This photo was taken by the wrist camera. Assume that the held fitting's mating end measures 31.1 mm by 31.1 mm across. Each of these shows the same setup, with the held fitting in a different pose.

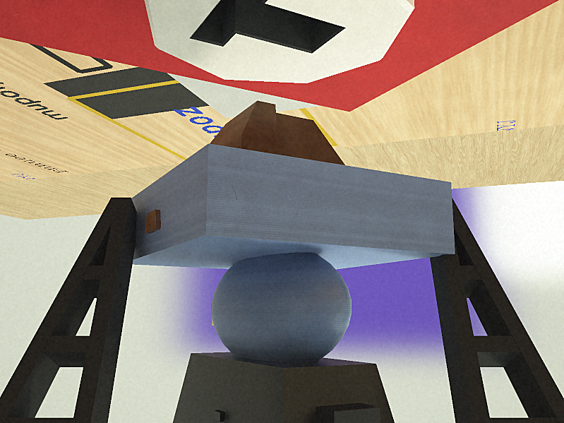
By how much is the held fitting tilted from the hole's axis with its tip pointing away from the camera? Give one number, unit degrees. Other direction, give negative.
0
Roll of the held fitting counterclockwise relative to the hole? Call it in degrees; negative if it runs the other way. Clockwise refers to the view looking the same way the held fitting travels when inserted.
0
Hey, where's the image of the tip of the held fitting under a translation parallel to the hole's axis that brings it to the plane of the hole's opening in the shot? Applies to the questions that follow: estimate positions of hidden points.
(273, 26)
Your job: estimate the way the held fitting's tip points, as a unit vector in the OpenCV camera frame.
[0.00, -0.98, 0.18]

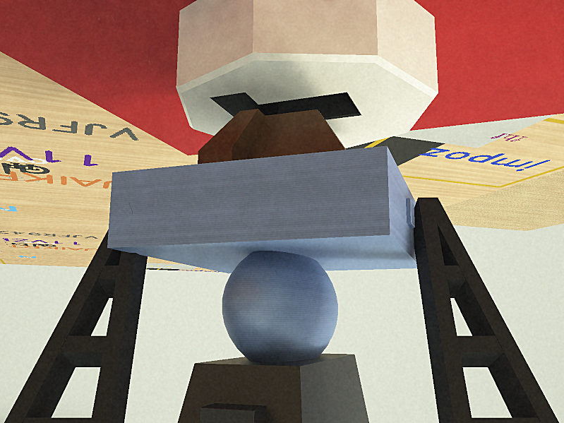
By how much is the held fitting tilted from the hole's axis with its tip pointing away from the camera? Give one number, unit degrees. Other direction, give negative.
0
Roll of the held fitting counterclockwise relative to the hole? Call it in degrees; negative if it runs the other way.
-1
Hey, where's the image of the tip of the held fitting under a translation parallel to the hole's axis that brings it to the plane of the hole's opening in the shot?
(287, 96)
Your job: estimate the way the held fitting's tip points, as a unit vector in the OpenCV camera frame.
[0.00, -0.98, 0.20]

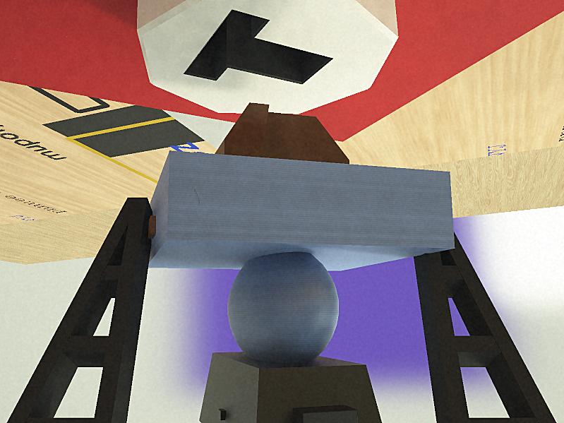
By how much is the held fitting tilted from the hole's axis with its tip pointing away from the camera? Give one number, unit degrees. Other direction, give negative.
-4
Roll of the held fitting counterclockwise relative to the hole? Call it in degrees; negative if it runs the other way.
12
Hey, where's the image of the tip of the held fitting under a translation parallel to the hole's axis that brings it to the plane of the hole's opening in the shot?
(273, 47)
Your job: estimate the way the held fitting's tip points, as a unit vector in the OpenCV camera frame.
[-0.01, -0.98, 0.18]

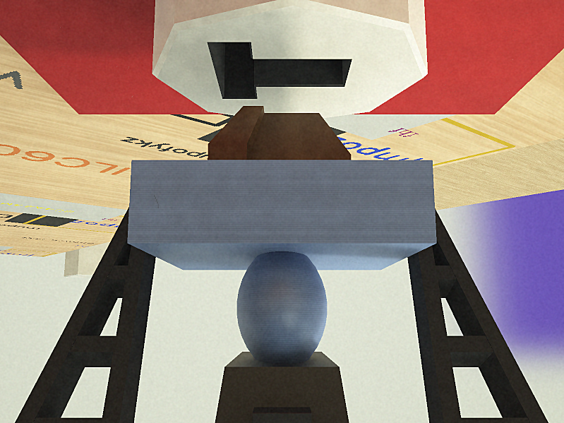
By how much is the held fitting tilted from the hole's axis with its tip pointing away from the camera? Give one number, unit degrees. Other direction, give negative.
0
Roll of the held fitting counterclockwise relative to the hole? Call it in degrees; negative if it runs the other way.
0
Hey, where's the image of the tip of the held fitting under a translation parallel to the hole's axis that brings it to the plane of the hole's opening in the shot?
(281, 73)
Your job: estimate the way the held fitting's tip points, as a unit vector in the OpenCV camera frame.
[0.00, -0.98, 0.18]

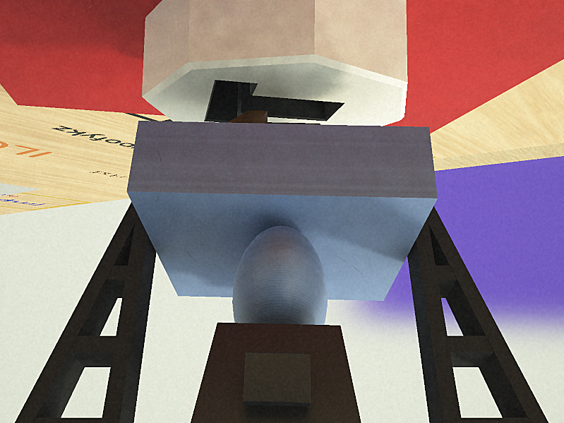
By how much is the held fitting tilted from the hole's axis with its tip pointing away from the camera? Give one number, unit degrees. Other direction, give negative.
20
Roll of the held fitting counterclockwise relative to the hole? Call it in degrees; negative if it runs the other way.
12
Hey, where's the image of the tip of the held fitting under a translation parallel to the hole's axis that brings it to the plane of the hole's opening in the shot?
(284, 108)
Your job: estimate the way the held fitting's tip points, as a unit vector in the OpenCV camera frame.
[0.02, -0.89, 0.46]

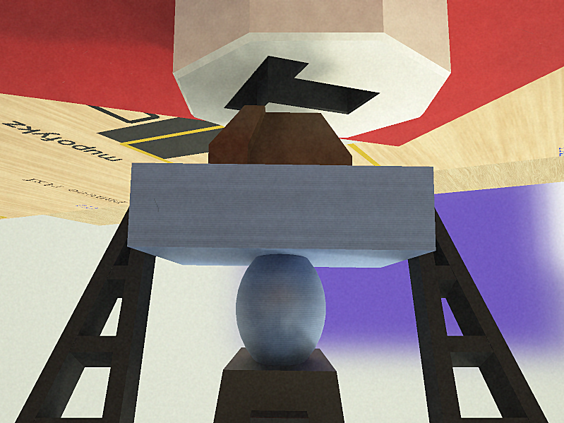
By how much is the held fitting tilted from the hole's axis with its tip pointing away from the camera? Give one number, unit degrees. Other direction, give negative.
-2
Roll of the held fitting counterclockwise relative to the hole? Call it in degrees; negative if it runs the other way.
22
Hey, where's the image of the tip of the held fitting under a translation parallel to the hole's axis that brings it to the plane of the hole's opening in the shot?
(283, 91)
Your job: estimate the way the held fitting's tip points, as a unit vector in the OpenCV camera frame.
[0.01, -0.99, 0.15]

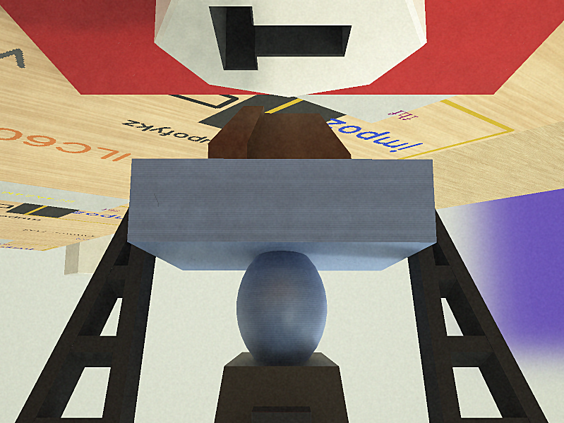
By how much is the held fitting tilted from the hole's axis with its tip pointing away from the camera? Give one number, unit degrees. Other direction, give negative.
0
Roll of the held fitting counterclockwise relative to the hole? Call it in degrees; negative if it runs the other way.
0
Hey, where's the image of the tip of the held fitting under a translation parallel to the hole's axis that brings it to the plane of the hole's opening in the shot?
(282, 42)
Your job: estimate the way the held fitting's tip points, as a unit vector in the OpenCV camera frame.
[0.00, -0.98, 0.19]

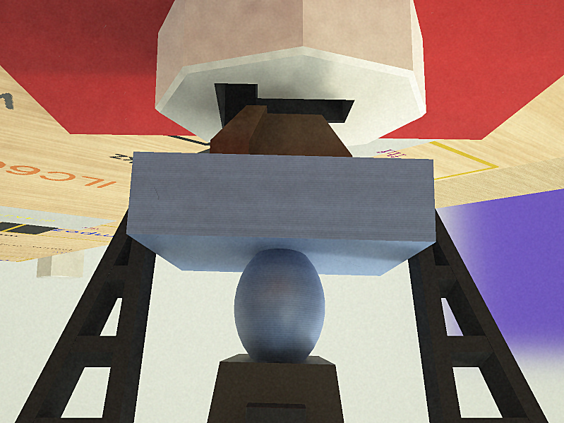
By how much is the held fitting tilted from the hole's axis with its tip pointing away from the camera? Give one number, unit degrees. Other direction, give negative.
2
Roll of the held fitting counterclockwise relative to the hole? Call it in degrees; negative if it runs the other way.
3
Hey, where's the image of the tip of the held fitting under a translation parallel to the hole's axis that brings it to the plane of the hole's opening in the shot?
(284, 106)
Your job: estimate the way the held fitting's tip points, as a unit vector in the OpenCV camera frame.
[0.03, -0.98, 0.22]
